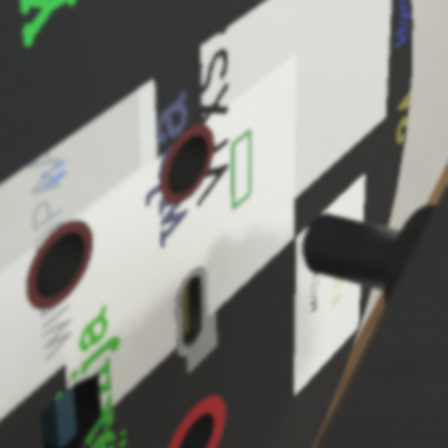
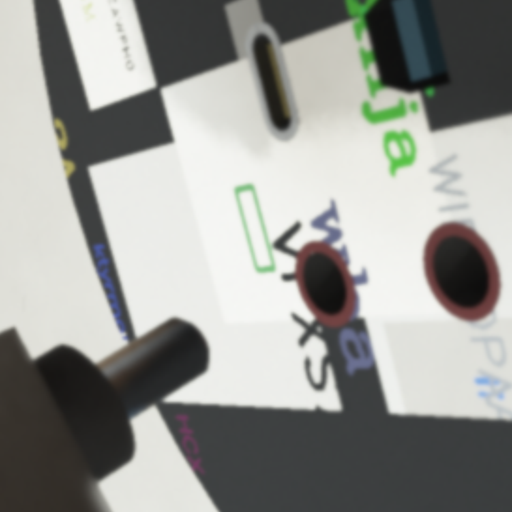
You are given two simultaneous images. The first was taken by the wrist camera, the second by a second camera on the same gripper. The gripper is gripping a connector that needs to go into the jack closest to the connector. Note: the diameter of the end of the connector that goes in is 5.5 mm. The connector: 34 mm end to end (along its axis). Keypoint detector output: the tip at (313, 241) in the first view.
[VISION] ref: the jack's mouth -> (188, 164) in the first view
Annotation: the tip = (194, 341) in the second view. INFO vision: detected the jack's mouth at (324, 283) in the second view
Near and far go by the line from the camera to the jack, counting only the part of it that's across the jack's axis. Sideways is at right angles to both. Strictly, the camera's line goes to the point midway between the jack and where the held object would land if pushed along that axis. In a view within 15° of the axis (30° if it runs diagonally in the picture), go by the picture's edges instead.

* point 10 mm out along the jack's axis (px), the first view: (273, 200)
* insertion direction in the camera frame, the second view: [0.85, -0.31, 0.42]
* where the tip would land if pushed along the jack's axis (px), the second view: (346, 284)
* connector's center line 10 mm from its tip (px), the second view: (101, 398)
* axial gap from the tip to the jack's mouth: 0.0167 m
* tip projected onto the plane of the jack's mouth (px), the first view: (167, 178)
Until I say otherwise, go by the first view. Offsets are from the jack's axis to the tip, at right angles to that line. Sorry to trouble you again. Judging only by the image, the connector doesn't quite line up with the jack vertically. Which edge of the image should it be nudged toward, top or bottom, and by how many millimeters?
Top, 2.0 mm
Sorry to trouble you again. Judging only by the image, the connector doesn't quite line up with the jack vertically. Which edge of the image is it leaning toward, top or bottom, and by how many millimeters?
Bottom, 2.0 mm
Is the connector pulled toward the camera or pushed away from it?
pulled
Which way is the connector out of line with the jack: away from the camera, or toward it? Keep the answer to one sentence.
It is out of line toward the camera.
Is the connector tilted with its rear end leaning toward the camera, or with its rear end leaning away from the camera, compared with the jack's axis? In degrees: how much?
toward, 7 deg
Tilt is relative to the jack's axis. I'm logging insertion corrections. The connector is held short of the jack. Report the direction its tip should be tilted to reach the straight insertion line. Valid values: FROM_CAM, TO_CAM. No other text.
TO_CAM
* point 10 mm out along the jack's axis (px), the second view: (237, 316)
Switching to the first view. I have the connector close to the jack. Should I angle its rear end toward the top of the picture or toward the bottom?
Bottom
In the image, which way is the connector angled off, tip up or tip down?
Tip down
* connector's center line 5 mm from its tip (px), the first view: (360, 252)
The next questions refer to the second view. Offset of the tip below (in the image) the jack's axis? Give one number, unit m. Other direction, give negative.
+0.0008
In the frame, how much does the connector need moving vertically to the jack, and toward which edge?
0.8 mm, toward the top edge
